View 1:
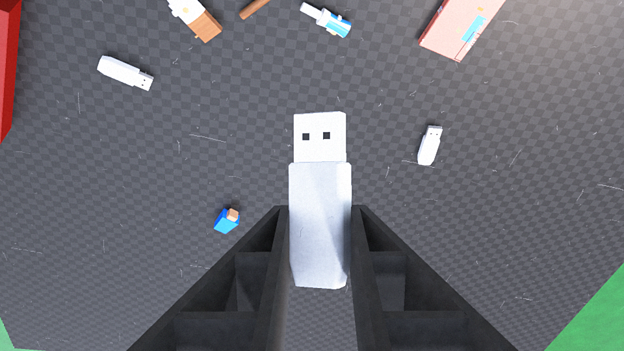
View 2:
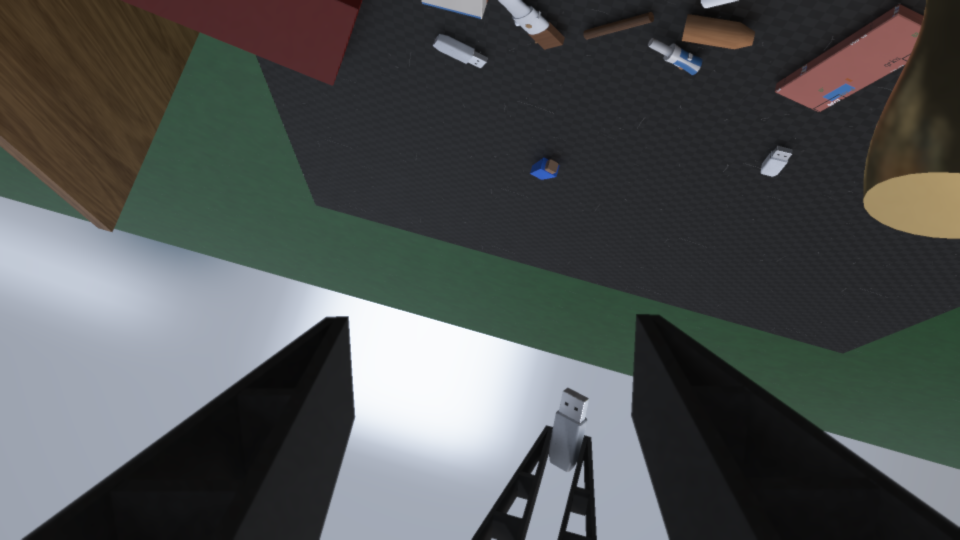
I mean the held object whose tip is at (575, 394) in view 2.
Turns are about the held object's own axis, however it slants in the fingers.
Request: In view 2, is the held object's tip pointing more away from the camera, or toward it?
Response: toward

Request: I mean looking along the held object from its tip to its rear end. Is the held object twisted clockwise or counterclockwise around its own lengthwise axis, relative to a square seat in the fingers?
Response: clockwise
